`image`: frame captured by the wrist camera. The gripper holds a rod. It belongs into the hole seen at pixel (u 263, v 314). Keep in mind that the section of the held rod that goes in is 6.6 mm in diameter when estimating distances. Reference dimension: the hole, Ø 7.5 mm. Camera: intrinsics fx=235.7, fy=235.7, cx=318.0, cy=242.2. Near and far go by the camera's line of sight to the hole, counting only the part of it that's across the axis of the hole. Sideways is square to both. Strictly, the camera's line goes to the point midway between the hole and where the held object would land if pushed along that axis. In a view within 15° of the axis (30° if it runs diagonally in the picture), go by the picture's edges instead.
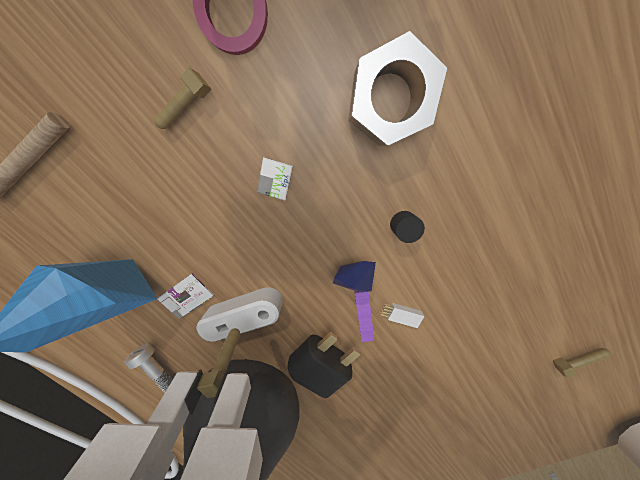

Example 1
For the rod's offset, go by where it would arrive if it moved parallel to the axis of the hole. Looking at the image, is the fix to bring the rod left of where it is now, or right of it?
The fix is to bring it right.

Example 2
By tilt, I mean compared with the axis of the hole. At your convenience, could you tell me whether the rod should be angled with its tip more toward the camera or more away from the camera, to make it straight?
Away

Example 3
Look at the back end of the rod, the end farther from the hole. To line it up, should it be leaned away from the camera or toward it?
Toward it

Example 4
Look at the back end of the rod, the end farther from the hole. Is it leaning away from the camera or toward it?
Away
